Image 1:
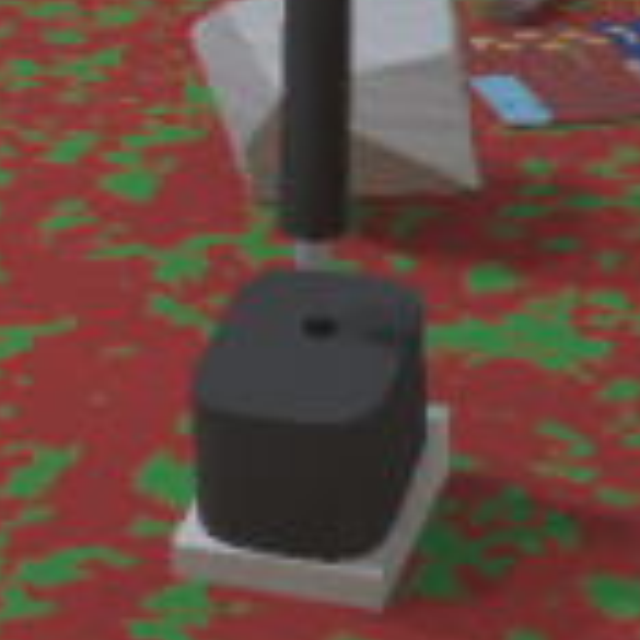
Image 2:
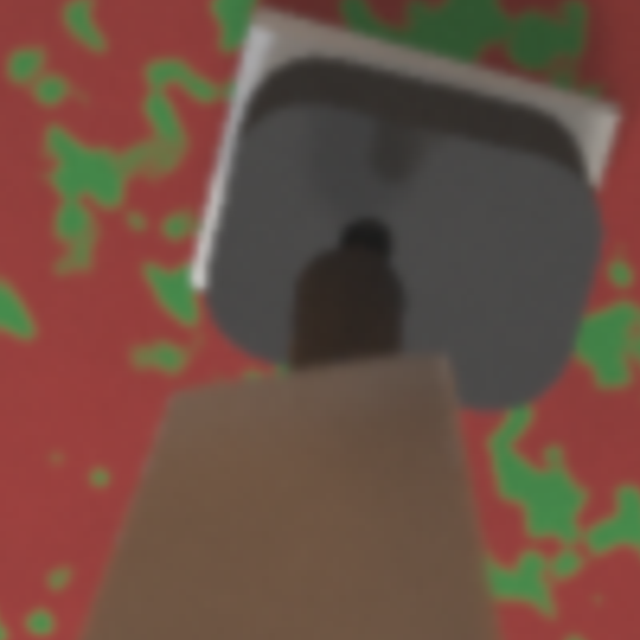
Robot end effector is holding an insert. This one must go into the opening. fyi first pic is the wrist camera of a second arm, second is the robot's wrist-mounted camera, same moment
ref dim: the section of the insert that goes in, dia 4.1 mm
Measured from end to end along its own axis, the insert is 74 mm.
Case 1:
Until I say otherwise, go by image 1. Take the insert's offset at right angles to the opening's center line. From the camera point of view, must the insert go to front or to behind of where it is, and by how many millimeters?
To front, 1 mm
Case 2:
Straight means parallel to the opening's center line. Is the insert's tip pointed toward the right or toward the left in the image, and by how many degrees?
Toward the left, 3.9°
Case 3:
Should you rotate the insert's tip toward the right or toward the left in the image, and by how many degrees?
Toward the right, 3.9°
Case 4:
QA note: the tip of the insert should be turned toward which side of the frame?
Right
